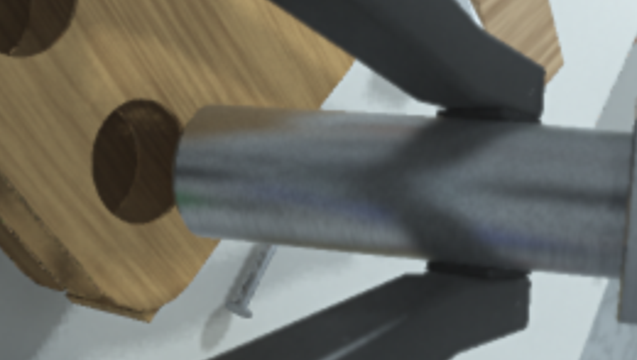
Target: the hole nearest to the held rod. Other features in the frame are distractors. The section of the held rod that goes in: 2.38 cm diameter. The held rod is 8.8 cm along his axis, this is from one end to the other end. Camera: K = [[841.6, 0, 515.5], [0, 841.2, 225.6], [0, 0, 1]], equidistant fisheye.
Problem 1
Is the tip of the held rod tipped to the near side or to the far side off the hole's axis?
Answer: Near side

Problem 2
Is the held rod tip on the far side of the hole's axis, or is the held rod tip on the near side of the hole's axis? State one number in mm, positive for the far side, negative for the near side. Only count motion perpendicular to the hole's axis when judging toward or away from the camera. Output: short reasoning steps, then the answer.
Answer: Tip at (199, 169), hole at (143, 161)
Gap along the axis ≈ 23.1 mm
Pushed straight in, it lands at (126, 167)
Its miss has a component of 16.0 px to the near side
Scale that way ≈ 3.94 px/mm
Offset = 16.0 / 3.94 = 4.1 mm
So: -4.1
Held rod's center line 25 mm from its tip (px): (327, 180)
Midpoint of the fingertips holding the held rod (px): (505, 195)
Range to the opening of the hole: 17.5 cm
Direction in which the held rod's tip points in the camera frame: [-0.99, -0.09, 0.13]
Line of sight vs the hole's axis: 36 degrees
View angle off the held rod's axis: 61 degrees
